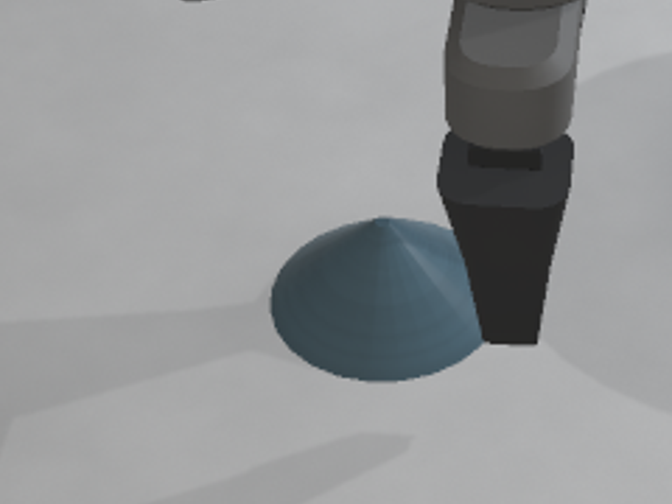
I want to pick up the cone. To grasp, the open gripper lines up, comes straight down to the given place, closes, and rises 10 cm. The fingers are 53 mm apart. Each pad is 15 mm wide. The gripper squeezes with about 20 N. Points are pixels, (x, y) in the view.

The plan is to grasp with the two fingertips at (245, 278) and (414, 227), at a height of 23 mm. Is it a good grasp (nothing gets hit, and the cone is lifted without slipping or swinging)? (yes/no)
no
